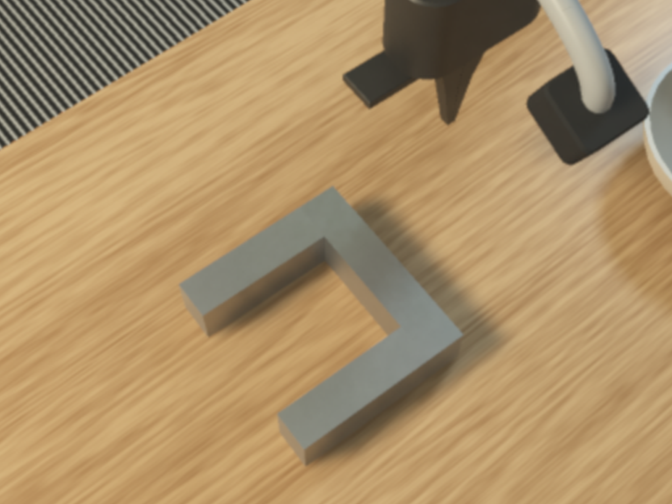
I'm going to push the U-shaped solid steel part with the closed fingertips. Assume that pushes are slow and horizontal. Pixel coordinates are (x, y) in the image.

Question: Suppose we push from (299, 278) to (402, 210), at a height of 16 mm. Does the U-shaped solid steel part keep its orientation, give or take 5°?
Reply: No
